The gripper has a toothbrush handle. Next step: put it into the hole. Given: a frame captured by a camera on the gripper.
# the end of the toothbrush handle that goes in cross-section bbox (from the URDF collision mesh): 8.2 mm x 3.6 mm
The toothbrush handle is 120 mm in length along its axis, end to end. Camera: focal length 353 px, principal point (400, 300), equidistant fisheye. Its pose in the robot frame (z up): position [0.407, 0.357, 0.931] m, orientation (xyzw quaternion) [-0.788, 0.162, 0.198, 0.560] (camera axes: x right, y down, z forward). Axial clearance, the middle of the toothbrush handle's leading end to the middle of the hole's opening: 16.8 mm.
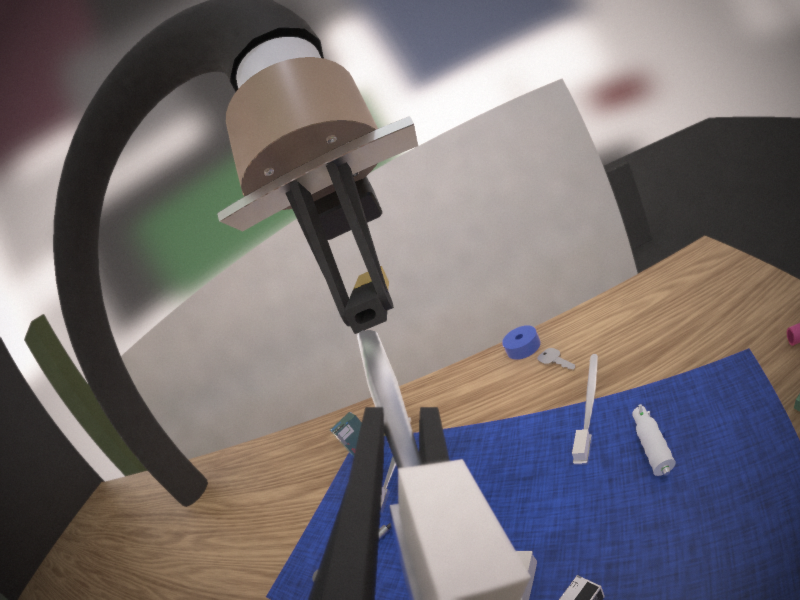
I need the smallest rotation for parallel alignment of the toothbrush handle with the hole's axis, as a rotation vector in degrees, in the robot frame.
[0, 0, -11]
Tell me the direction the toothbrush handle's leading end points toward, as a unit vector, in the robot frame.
[-0.19, 0.98, -0.03]
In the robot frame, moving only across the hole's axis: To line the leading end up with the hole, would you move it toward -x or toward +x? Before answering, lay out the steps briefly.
Move to the right ≈ -2.0 mm, along [0.74, -0.02, -0.67]
Move away from the viewer ≈ -0.5 mm, along [-0.67, -0.02, -0.74]
x: -2.0 × 0.74 + -0.5 × -0.67 = -1.1 mm
Answer: -x
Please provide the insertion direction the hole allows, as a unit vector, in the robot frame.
[0.00, 1.00, -0.03]
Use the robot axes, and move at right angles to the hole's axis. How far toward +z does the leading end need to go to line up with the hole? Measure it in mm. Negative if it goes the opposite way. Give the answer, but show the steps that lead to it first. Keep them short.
Move to the right ≈ -2.0 mm, along [0.74, -0.02, -0.67]
Move away from the viewer ≈ -0.5 mm, along [-0.67, -0.02, -0.74]
z: -2.0 × -0.67 + -0.5 × -0.74 = 1.7 mm
Answer: 1.7
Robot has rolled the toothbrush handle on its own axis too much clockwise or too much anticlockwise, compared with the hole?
clockwise
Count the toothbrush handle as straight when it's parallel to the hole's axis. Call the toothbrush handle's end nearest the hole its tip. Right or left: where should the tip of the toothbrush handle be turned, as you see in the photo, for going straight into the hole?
right
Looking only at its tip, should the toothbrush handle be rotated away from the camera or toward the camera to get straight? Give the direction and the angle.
Toward the camera, 7°
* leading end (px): (366, 332)
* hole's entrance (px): (365, 316)
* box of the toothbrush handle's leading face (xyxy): [360, 330, 372, 335]
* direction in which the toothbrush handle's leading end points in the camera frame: [-0.18, -0.21, 0.96]
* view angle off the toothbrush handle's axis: 18°
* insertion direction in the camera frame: [-0.02, -0.29, 0.96]
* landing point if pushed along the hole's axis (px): (369, 318)
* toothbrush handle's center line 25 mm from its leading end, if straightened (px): (361, 361)
